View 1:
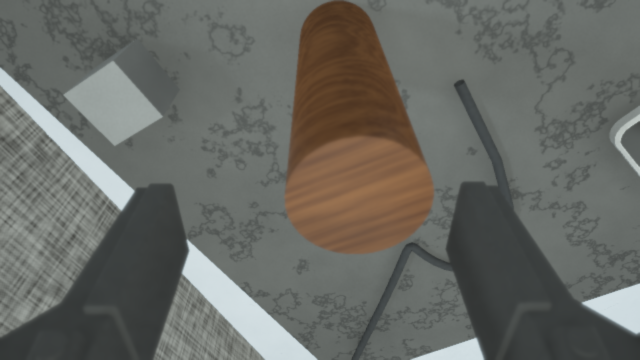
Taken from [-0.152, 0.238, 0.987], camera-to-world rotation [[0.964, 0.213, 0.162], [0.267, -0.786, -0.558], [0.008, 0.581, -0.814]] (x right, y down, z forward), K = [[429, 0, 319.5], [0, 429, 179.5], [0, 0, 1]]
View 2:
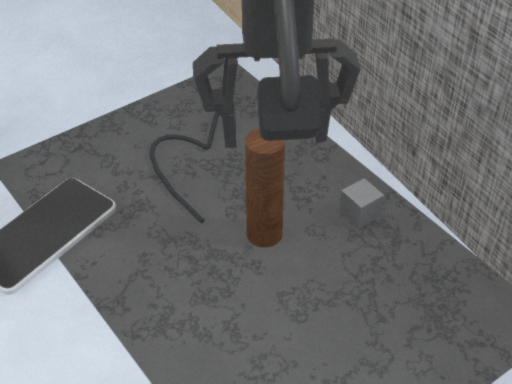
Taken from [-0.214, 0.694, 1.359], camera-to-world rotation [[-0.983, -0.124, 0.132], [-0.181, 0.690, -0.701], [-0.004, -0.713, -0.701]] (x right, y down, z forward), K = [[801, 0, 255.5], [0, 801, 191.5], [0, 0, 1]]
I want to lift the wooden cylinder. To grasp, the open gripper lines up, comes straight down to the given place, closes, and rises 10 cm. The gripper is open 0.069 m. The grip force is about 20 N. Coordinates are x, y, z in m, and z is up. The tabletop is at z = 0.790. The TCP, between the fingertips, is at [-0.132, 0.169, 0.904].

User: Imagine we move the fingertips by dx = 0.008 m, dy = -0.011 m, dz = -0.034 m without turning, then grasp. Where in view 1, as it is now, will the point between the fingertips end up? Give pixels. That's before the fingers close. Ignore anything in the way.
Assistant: [332, 181]

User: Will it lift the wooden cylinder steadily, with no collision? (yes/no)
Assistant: no
